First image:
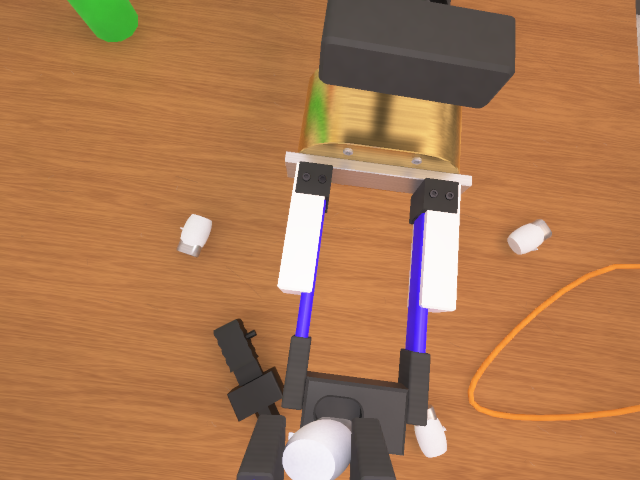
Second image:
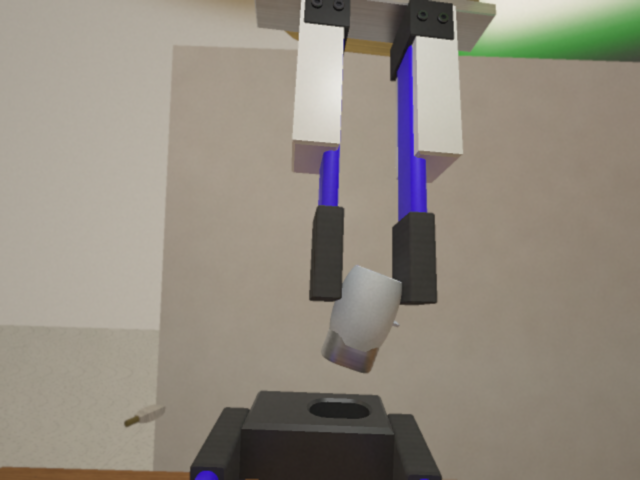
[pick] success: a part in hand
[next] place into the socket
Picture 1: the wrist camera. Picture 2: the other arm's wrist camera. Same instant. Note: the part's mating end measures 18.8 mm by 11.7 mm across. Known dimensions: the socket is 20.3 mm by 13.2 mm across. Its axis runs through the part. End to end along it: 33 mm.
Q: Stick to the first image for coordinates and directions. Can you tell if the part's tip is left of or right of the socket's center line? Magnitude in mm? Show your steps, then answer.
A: Tip at (336,433), socket at (338,414)
Gap along the axis ≈ 14.2 mm
Pushed straight in, it lands at (334,422)
Its miss has a component of 5.8 px left
Scale that way ≈ 2.33 px/mm
Offset = 5.8 / 2.33 = 2.5 mm
Final answer: left, 2.5 mm
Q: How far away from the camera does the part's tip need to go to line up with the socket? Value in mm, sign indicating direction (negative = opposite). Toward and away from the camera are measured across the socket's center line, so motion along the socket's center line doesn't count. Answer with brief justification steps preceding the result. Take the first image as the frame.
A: The first image: tip at (336,433), socket at (338,414)
The second image: tip at (345,362), socket at (339,407)
Let g be the gap along the axis, d the offset away from the first image's camera, and s the offset to the right in the first image
s ≈ -2.5 mm
In the first image it looks 6.2 mm out along the axis: 0.27 g + 0.96 d + 0.03 s = 6.2
In the second image it looks 14.3 mm out along the axis: 0.92 g + 0.37 d - 0.15 s = 14.3
Solving: g = 14.1 mm, d = 2.6 mm
Final answer: -2.6
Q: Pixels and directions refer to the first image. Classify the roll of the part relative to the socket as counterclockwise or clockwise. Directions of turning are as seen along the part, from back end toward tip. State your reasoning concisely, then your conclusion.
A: Across its tip, its midline runs from (314,431) to (358,436)
Matched to the socket, that would run from (314,428) to (358,438)
So it's rolled about 6° counterclockwise
Final answer: counterclockwise
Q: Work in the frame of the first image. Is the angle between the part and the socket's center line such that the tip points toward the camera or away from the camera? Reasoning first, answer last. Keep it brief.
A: Tip at (336,433)
30 mm back along its center line: (310,459)
If it were straight, that would be at (341,466)
The difference has a component of 11.5 px toward the camera
At about 3.51 px/mm, that's 11.5 / 3.51 = 3.3 mm
Its back end leans asin(3.3 / 30) = 6° that way, so its tip points away from the camera
Final answer: away
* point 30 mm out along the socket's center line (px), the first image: (344,439)
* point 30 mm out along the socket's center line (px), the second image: (342,317)
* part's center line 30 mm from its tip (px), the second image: (375,281)
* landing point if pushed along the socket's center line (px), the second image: (343,403)
